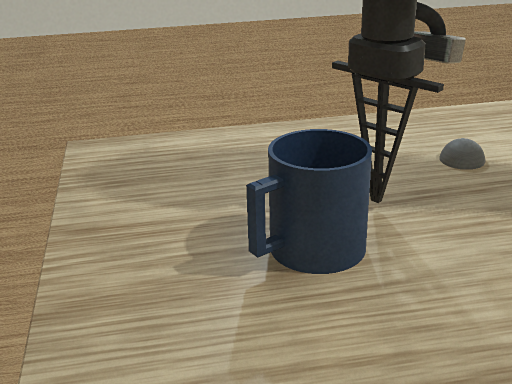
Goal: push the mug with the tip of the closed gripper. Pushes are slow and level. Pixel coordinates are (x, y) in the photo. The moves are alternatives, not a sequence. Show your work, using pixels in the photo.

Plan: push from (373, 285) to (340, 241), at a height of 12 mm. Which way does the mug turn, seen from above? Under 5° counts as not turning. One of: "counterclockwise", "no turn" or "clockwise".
Center of mass: (313, 209)
Looking along the push, its line passes 20 mm right of the center of mass.
Pushing on the right turns it counterclockwise.
Answer: counterclockwise

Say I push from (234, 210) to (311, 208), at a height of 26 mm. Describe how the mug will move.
Center of mass: (313, 209)
Looking along the push, its line passes 26 mm left of the center of mass.
Pushing on the left turns it clockwise.
Answer: It slides, and turns clockwise by about 35° (seen from above).

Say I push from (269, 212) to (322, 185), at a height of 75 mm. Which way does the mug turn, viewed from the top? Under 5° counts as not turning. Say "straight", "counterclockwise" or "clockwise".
Center of mass: (313, 209)
Looking along the push, its line passes 21 mm right of the center of mass.
Pushing on the right turns it counterclockwise.
Answer: counterclockwise

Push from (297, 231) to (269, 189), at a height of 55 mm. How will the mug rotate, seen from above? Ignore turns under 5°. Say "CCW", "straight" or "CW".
Center of mass: (313, 209)
Looking along the push, its line passes 33 mm left of the center of mass.
Pushing on the left turns it clockwise.
Answer: CW

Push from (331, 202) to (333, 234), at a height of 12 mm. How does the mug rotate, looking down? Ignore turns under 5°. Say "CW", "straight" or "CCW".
Center of mass: (313, 209)
Looking along the push, its line passes 18 mm left of the center of mass.
Pushing on the left turns it clockwise.
Answer: CW
